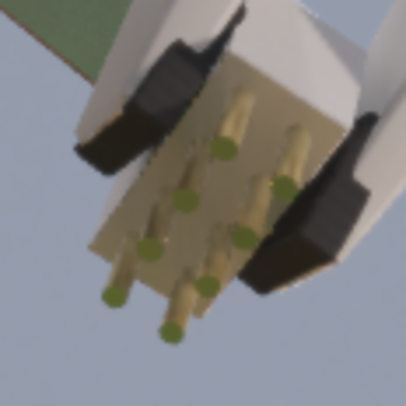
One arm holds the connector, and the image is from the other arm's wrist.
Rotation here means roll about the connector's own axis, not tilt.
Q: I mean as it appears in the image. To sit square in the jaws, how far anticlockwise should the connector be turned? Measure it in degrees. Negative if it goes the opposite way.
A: -5
